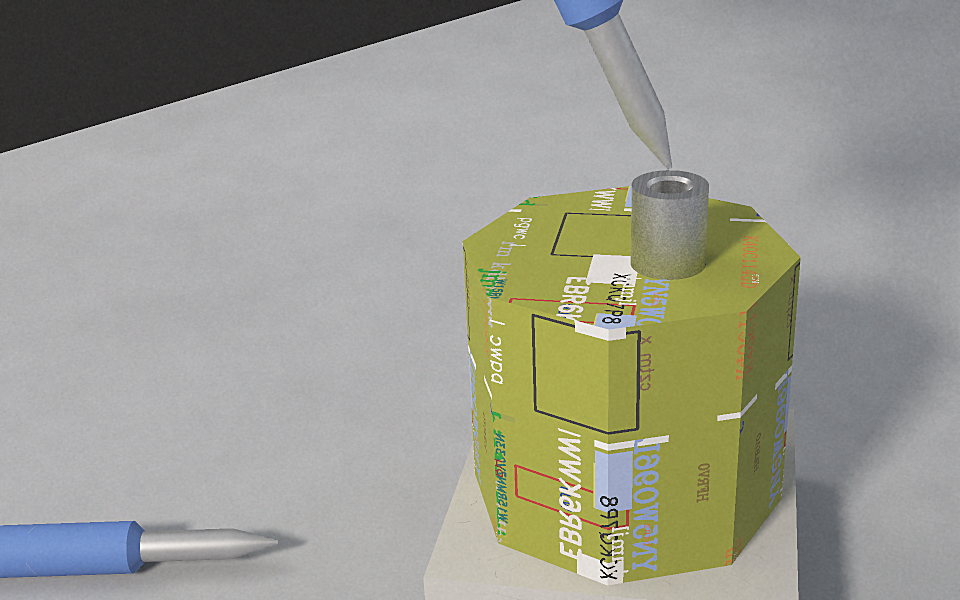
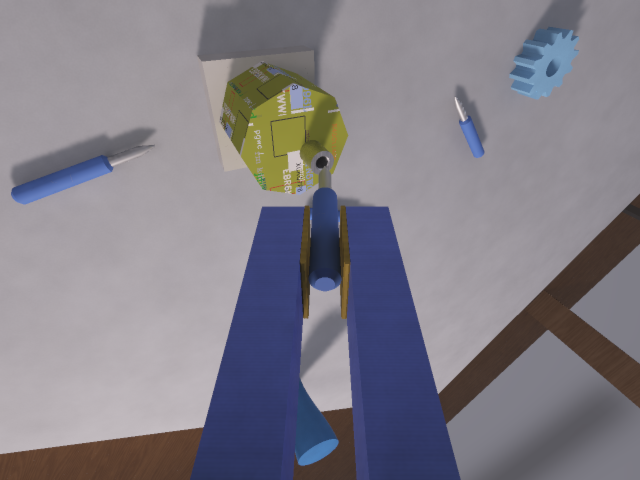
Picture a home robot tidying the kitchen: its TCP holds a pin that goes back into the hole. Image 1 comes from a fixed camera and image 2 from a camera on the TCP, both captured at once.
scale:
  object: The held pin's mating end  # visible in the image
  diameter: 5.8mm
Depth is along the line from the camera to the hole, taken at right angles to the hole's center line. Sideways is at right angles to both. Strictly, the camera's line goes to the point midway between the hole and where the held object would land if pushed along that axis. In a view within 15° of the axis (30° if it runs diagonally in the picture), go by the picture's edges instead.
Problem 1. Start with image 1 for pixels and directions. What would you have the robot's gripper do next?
Tilt the pin's tail end 25 deg right and 3 deg towards the camera, pivoting on its leading end. Shift the pin 0.6 mm away from the camera. Then slide it straight in.
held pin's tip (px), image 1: [669, 168]
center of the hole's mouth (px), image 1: [670, 184]
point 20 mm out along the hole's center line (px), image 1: [673, 63]
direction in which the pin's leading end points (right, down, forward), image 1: [0.45, 0.83, 0.32]
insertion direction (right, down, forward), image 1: [0.04, 0.89, 0.46]
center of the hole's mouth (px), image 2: [322, 163]
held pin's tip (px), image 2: [325, 166]
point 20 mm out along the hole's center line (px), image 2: [341, 182]
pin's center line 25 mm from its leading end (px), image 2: [325, 194]
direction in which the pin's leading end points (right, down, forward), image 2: [0.01, -0.63, 0.78]
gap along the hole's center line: 3.0 mm
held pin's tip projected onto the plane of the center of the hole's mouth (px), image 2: [322, 164]
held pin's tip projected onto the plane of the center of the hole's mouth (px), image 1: [669, 185]
